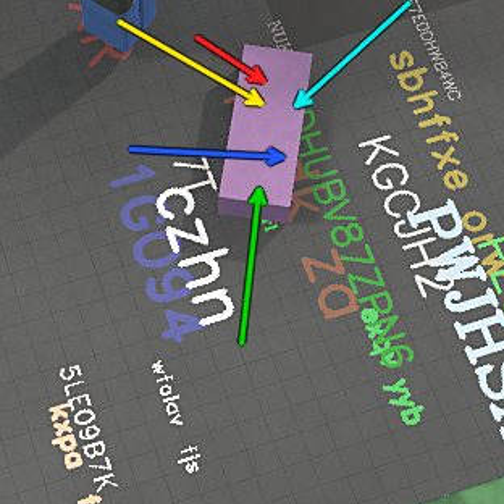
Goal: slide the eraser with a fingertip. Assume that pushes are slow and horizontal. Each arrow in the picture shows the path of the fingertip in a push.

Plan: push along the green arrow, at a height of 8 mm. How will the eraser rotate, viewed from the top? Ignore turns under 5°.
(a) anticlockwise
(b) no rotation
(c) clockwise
b
